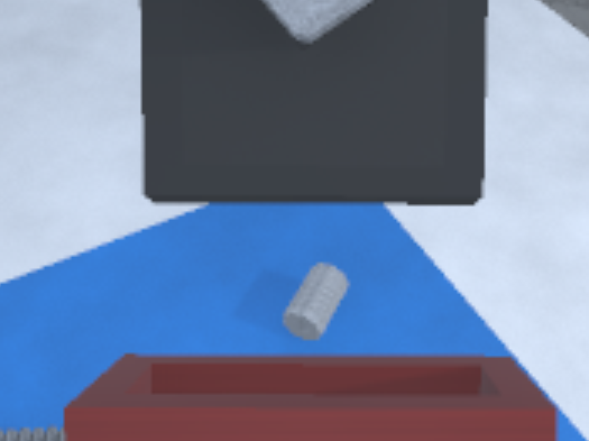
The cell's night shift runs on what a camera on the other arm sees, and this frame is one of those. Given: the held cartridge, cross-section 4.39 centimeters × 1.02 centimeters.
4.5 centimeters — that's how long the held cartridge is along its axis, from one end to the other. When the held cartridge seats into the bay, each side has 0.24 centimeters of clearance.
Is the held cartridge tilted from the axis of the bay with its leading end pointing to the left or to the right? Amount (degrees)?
0 degrees
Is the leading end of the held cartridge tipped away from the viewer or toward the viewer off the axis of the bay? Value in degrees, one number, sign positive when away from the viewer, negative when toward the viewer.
0
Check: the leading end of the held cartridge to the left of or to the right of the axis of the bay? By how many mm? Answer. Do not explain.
0.2 mm left
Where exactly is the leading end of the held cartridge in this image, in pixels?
[315, 202]
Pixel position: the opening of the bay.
[315, 378]
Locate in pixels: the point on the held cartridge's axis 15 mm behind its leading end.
[315, 90]
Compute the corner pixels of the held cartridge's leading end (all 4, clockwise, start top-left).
[154, 203], [167, 199], [463, 201], [473, 204]
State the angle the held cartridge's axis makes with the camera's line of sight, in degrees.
87
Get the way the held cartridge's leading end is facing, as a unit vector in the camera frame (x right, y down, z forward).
[-0.01, 1.00, 0.08]
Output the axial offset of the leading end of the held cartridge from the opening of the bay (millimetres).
24.4
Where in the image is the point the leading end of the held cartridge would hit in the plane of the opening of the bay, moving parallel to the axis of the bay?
[314, 378]
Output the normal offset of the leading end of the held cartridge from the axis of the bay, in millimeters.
0.2
